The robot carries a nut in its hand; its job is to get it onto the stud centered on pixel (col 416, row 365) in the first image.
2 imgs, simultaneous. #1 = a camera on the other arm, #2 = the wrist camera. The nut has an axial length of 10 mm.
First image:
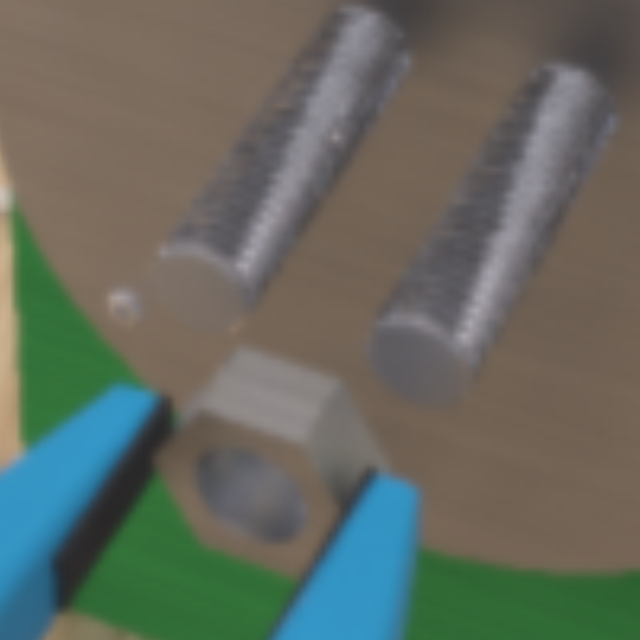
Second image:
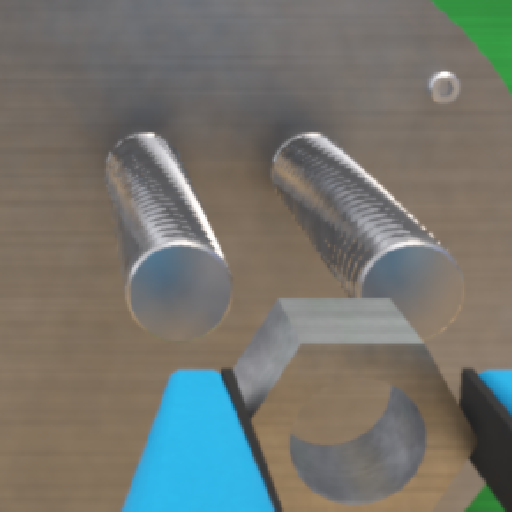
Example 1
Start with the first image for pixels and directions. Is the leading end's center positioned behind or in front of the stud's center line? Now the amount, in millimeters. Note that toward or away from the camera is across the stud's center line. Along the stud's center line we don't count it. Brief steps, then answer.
The first image: leading end at [290, 429], stud at [416, 365]
The second image: leading end at [329, 387], stud at [411, 293]
Let g be the gap along the axis, d the offset away from the first image's camera, and s the offset to the right in the first image
s ≈ -7.5 mm
In the first image it looks 12.5 mm out along the axis: 0.74 g + 0.68 d + 0.01 s = 12.5
In the second image it looks -12.5 mm across the axis (right is positive): -0.88 d + 0.48 s = -12.5
Solving: g = 7.7 mm, d = 10.1 mm
Final answer: behind, 10.1 mm
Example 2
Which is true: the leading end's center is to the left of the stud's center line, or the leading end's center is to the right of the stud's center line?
left
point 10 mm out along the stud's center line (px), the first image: [379, 428]
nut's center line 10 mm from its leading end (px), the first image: [250, 493]
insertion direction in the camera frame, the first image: [0.47, -0.48, 0.74]
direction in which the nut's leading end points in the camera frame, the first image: [0.47, -0.48, 0.74]
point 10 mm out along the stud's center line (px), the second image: [446, 334]
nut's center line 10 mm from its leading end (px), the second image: [357, 440]
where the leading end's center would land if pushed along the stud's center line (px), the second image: [310, 352]
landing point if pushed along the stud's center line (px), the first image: [320, 381]
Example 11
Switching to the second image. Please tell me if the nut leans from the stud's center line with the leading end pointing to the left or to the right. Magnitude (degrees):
0°
